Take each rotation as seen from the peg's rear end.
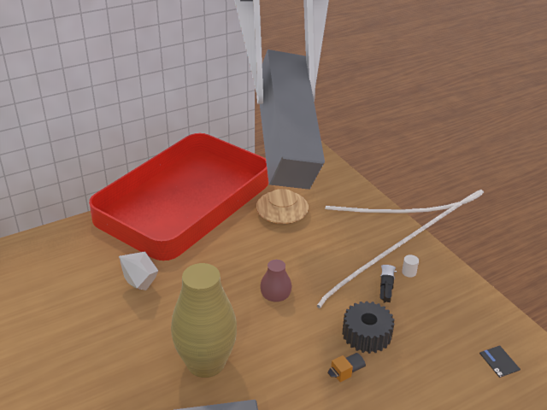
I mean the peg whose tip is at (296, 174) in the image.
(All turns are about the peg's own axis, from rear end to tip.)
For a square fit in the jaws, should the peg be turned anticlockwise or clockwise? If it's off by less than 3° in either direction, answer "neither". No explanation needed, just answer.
clockwise
